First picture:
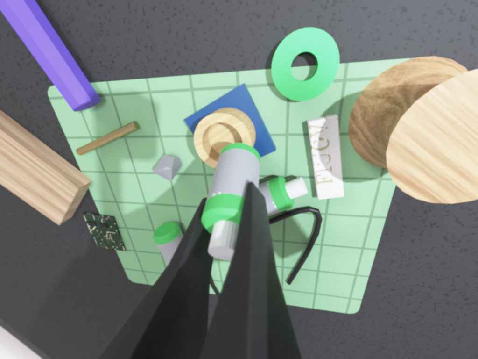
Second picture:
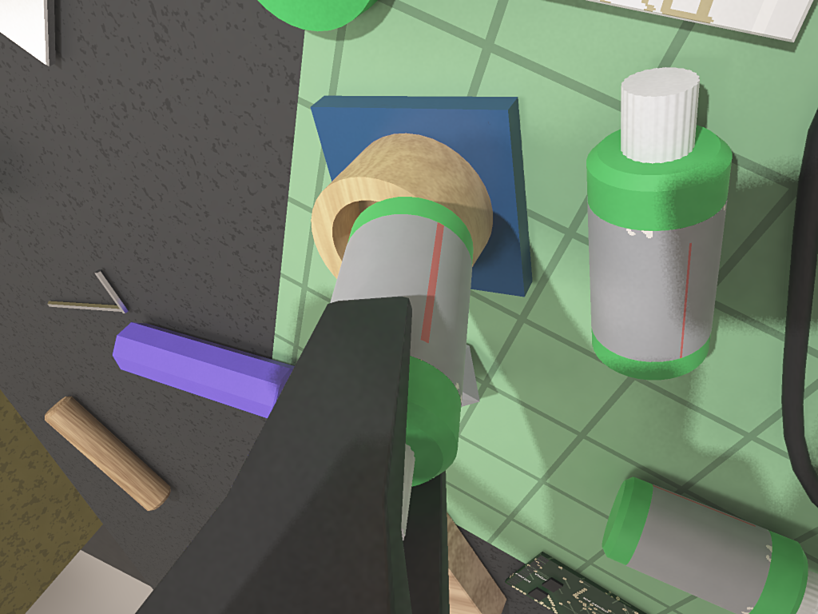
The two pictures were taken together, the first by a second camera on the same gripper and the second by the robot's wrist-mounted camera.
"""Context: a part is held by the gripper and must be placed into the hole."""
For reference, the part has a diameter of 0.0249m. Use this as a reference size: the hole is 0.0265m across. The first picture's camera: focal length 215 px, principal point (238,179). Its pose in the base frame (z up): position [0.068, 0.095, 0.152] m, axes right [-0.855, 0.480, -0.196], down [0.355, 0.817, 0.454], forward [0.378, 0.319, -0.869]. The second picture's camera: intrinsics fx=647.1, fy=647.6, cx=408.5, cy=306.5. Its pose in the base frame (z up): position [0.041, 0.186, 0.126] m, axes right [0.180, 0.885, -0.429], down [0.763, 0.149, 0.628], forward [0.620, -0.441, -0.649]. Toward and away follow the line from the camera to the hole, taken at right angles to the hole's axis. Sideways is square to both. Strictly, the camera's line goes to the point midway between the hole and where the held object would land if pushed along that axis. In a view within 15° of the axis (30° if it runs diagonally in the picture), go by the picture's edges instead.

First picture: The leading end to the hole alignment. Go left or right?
left
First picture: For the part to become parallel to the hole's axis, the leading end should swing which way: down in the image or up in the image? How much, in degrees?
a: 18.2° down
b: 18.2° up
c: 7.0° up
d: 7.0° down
a
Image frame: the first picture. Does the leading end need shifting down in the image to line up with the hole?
no
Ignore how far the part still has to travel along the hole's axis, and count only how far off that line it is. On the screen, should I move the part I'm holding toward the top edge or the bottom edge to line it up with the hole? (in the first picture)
top
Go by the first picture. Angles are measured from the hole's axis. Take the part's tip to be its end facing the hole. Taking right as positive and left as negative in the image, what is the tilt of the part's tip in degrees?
-3.8°
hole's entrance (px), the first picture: (222,143)
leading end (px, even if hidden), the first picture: (240,157)
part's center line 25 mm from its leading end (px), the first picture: (234,187)
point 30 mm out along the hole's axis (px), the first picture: (206,161)
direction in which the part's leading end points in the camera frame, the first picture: [0.12, -0.71, 0.69]
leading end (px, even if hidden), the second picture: (412,240)
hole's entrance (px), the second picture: (383,251)
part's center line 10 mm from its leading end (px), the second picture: (406,274)
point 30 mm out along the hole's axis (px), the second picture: (313,339)
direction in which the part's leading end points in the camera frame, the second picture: [0.12, -0.71, 0.69]
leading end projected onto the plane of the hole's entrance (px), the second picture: (423,225)
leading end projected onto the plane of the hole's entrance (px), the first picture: (241,154)
